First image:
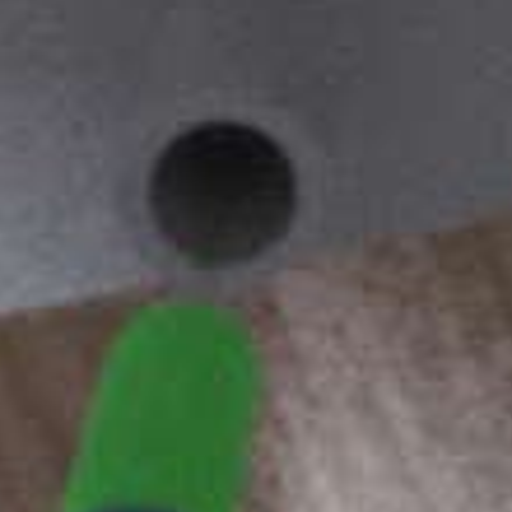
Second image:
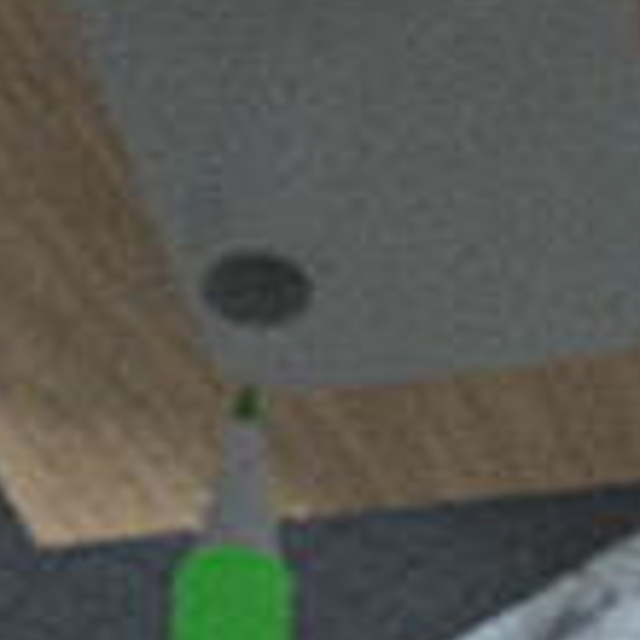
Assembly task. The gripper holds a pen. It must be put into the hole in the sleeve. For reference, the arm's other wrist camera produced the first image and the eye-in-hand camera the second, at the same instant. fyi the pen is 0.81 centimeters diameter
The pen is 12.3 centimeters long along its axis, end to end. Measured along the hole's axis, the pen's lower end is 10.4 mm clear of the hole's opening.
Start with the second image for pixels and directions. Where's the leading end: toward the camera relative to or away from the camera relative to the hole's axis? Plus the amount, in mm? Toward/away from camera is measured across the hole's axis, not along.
1 mm toward

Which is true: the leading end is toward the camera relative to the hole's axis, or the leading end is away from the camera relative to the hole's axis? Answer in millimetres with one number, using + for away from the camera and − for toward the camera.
-1
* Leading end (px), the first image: (209,260)
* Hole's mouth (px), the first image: (223,193)
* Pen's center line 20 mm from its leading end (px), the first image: (178,394)
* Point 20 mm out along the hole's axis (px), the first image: (194,310)
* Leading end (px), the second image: (248,385)
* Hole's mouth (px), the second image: (257,290)
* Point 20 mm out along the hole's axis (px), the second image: (242,489)
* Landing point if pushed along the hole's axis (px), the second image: (256,285)
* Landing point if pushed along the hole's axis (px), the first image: (223,202)

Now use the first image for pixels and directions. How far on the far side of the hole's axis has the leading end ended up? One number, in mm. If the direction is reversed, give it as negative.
+1
